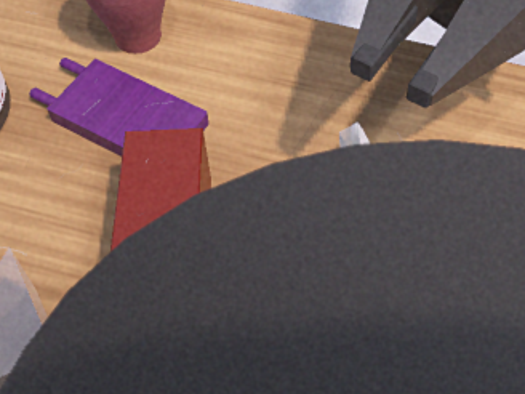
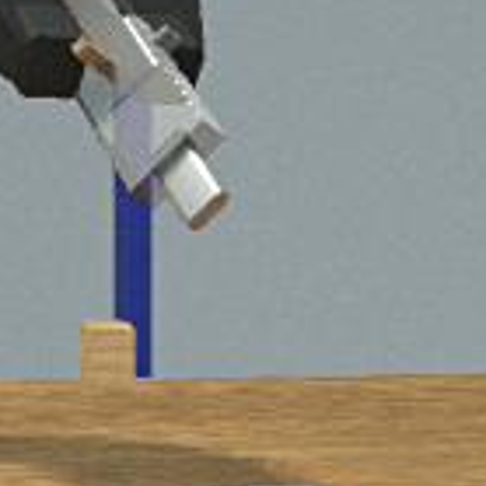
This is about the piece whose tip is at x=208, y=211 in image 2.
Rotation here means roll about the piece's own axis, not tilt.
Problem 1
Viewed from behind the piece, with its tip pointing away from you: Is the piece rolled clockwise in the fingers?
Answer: No
